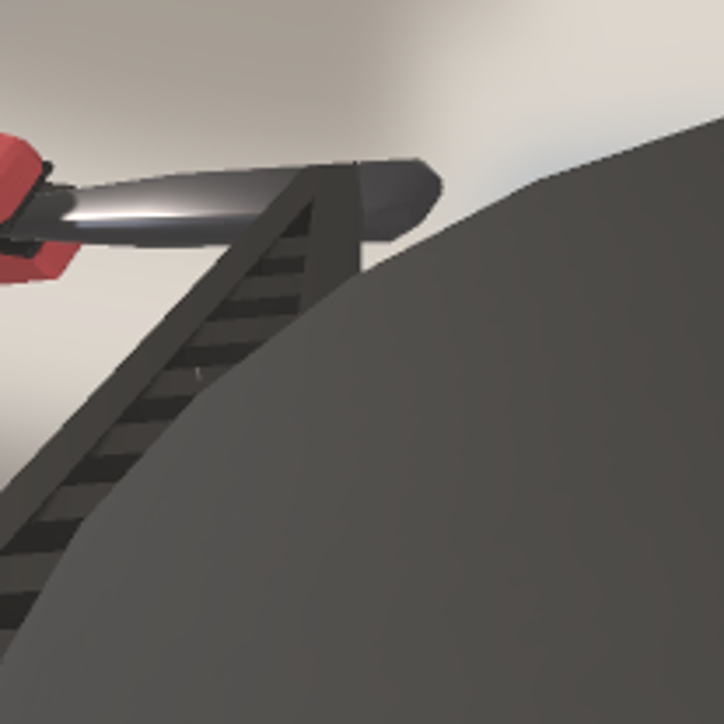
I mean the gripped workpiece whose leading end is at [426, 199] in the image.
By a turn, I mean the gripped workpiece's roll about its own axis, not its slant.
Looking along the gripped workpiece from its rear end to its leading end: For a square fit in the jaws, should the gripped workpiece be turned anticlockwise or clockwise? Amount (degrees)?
12 degrees clockwise
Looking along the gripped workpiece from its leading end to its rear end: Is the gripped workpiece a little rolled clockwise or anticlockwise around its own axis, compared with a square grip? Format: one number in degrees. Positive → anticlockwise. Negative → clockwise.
-12
